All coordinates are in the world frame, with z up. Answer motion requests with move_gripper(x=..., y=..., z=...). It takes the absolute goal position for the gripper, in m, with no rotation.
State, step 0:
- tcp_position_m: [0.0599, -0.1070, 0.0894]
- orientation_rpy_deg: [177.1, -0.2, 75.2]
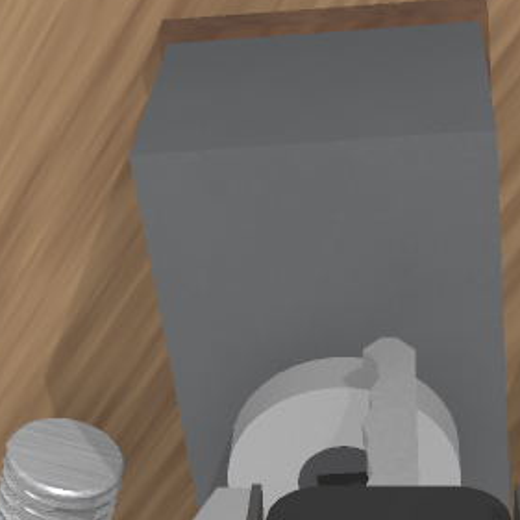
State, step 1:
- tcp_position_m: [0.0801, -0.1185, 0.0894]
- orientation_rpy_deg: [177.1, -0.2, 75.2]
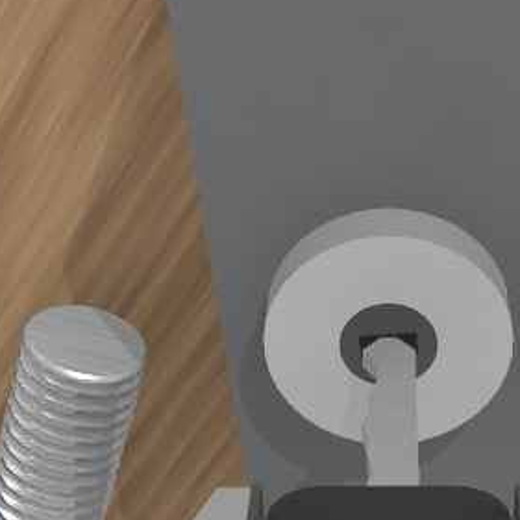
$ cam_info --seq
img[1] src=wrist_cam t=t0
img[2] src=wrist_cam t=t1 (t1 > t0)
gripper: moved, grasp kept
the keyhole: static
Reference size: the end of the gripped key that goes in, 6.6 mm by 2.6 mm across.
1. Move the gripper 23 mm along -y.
move_gripper(x=0.0801, y=-0.1415, z=0.0894)
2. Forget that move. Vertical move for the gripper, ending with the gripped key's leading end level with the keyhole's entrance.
move_gripper(x=0.0801, y=-0.1185, z=0.0892)
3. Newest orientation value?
[177.1, -0.2, 75.2]
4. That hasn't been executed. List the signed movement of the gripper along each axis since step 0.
[0.0202, -0.0115, 0.0000]
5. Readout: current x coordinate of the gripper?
0.0801
